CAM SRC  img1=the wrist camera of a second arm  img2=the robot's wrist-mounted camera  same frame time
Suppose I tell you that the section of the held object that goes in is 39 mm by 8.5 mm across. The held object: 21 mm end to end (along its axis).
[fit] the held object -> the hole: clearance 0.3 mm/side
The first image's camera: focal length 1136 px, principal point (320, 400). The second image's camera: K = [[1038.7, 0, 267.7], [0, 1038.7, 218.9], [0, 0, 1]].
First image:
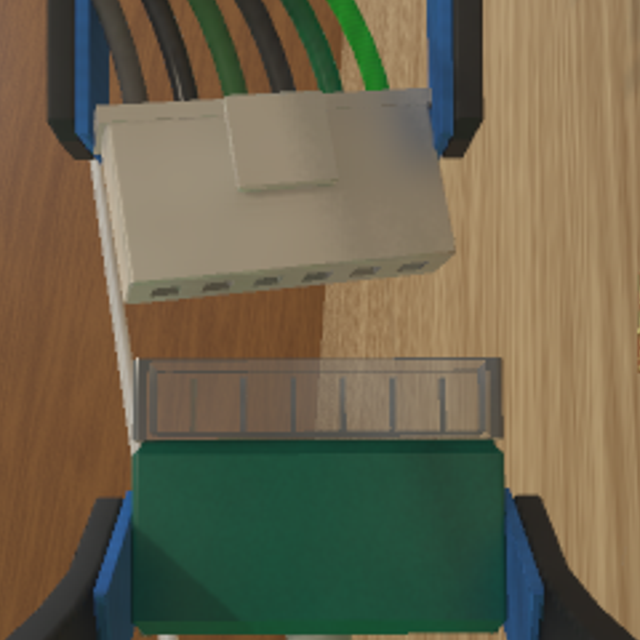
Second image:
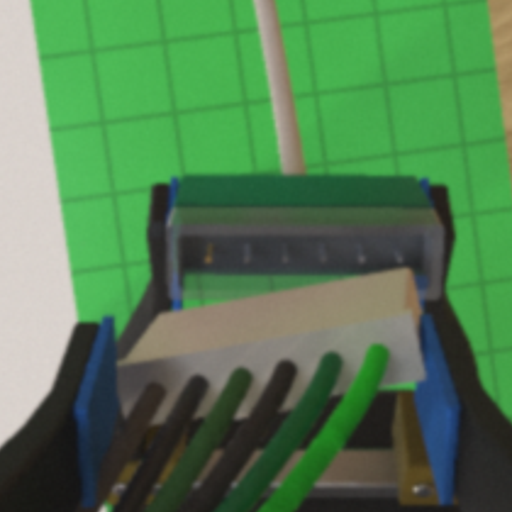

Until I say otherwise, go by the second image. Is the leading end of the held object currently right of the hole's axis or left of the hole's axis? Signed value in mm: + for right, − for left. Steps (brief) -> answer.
Leading end at (287, 317), hole at (304, 262)
Gap along the axis ≈ 9.6 mm
Pushed straight in, it lands at (286, 293)
Its miss has a component of 21.2 px left
Scale that way ≈ 6.41 px/mm
Offset = 21.2 / 6.41 = 3.3 mm
Final answer: -3.3

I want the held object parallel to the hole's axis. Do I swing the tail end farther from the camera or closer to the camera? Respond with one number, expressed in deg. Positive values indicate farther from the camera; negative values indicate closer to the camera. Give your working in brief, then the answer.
Leading end at (287, 317)
20 mm back along its center line: (265, 371)
If it were straight, that would be at (290, 377)
The difference has a component of 7.6 px closer to the camera
At about 7.01 px/mm, that's 7.6 / 7.01 = 1.1 mm
Its tail end leans asin(1.1 / 20) = 3° that way, so its leading end points farther from the camera
Final answer: +3

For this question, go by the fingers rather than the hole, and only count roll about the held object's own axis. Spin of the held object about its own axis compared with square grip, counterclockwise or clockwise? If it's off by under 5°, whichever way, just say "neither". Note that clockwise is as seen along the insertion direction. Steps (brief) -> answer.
Across its leading end, its midline runs from (164, 339) to (417, 293)
Square in the fingers, that would run from (159, 310) to (420, 324)
So it's rolled about 14° counterclockwise
Final answer: counterclockwise

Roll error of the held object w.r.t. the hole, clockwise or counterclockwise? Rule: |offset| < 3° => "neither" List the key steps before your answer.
Across its leading end, its midline runs from (164, 339) to (417, 293)
Matched to the hole, that would run from (159, 309) to (420, 326)
So it's rolled about 15° counterclockwise
Final answer: counterclockwise

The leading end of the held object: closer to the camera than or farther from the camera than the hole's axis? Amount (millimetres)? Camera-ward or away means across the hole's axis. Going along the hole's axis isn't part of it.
farther, 4.9 mm

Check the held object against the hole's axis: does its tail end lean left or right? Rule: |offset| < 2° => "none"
left

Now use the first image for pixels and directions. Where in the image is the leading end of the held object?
(292, 278)

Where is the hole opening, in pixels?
(317, 365)

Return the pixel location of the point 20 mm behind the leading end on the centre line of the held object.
(265, 118)

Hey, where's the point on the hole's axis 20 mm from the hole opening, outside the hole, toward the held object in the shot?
(317, 204)

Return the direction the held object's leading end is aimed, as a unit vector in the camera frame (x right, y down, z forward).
[0.17, 0.97, -0.14]

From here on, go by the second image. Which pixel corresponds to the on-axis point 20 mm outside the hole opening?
(310, 312)

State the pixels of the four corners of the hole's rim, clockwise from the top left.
(176, 234), (433, 235), (430, 290), (178, 289)

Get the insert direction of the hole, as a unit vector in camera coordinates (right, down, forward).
[0.00, -0.30, 0.95]

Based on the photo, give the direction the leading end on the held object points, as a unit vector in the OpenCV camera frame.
[0.16, -0.26, 0.95]

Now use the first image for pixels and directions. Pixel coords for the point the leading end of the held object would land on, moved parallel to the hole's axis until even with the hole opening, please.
(293, 359)
